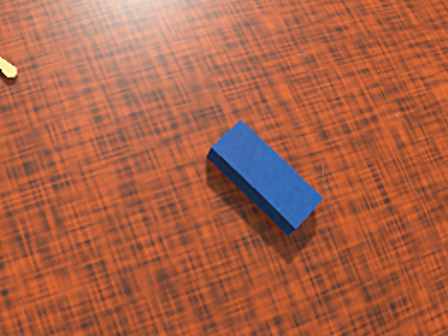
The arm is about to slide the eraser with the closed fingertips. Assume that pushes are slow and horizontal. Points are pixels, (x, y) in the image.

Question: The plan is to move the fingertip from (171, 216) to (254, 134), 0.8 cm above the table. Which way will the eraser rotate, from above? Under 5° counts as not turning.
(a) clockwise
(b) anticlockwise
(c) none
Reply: a
